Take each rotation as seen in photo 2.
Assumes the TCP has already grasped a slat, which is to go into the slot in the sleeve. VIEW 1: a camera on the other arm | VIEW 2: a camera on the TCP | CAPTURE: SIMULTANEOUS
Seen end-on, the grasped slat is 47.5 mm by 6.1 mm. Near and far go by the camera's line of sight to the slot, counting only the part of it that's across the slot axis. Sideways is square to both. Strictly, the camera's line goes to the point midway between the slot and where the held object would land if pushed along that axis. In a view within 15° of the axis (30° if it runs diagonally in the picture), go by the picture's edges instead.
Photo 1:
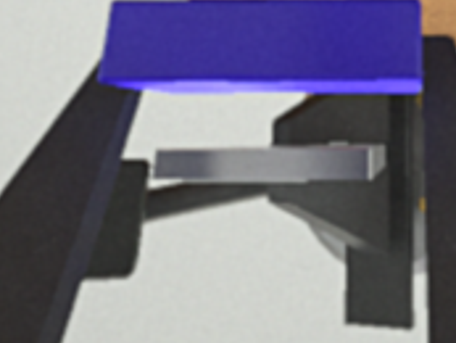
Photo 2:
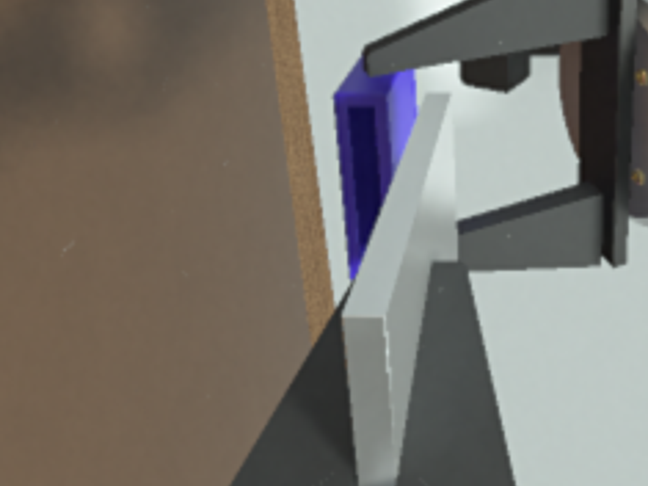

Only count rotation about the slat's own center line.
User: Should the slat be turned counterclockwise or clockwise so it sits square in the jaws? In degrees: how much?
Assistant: 0°

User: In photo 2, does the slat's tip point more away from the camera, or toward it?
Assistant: Away
